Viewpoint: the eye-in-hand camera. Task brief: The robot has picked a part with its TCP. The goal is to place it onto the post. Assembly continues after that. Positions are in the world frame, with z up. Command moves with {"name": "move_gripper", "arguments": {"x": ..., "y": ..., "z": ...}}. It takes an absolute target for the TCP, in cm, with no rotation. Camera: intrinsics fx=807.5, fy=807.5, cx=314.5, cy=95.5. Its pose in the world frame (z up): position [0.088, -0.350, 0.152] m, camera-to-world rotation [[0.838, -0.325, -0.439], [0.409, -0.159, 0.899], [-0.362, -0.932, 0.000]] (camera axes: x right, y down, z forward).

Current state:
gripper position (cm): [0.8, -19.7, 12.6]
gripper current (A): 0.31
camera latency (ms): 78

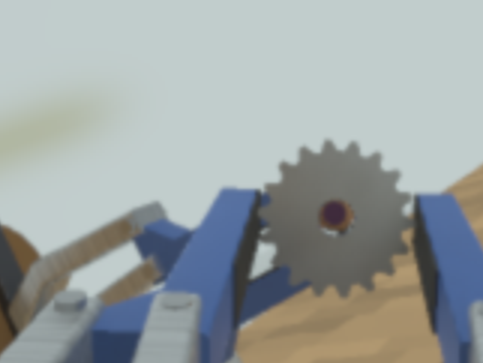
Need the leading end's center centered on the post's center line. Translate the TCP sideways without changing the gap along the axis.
{"name": "move_gripper", "arguments": {"x": 0.8, "y": -19.7, "z": 12.7}}

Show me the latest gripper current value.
0.31 A

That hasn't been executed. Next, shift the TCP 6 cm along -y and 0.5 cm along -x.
{"name": "move_gripper", "arguments": {"x": 0.3, "y": -25.7, "z": 12.6}}
